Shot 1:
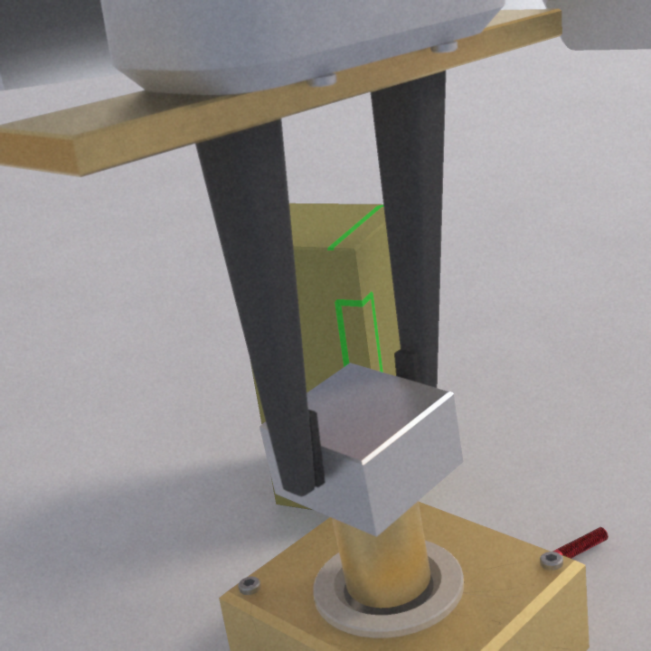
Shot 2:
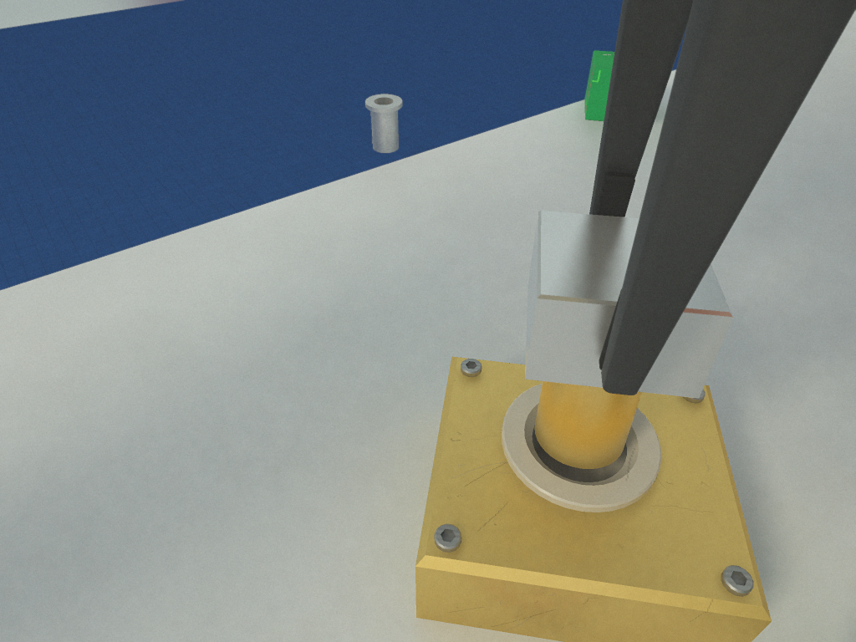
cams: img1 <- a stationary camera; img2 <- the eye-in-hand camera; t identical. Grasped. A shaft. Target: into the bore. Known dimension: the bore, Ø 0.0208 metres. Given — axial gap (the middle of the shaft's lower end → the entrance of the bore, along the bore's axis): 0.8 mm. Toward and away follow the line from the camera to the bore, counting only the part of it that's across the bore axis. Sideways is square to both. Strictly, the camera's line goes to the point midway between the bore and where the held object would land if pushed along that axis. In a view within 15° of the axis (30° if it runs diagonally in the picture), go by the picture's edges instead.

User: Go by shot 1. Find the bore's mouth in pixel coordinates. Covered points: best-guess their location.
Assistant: (387, 579)

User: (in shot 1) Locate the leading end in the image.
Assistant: (388, 578)

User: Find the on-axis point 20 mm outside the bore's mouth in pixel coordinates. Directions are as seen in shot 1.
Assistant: (377, 506)

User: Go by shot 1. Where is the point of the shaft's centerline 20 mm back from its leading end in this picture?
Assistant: (374, 507)

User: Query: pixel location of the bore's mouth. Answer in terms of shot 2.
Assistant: (580, 436)

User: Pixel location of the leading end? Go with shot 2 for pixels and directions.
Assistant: (579, 433)

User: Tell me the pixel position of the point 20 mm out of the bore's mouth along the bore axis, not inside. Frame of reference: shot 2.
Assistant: (598, 374)

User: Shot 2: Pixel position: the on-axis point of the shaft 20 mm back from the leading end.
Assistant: (595, 366)

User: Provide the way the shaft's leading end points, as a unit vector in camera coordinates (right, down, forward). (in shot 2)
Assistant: [-0.01, 0.78, 0.62]

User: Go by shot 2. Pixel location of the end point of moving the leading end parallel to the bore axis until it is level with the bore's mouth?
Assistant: (578, 435)

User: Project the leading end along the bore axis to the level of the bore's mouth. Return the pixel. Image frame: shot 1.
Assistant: (388, 581)

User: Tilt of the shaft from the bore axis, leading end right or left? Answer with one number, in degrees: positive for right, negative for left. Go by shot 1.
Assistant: +2

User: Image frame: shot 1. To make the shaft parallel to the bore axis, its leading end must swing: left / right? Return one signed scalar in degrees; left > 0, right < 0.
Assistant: +2

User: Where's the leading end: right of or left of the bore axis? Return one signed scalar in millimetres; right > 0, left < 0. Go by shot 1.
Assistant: +0.2

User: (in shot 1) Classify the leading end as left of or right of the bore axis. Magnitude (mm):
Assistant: 0.2 mm right

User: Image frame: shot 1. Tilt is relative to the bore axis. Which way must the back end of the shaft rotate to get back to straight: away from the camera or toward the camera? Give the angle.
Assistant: Away from the camera, 3°

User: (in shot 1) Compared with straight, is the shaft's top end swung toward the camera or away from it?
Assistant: The top end is swung toward the camera.
